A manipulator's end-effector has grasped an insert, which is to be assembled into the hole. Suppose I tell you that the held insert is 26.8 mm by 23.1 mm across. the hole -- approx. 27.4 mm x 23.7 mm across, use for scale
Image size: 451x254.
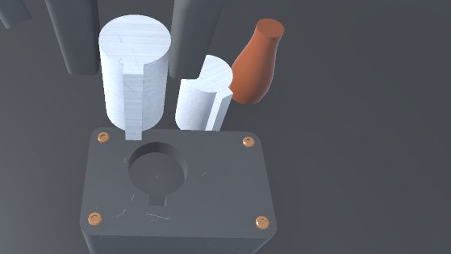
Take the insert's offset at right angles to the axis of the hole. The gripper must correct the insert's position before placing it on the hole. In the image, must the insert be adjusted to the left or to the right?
To the right
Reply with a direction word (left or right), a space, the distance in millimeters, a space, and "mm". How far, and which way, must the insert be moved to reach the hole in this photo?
right 10 mm
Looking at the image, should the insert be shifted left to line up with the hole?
No
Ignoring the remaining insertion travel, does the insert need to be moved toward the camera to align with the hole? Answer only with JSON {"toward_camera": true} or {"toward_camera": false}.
{"toward_camera": true}
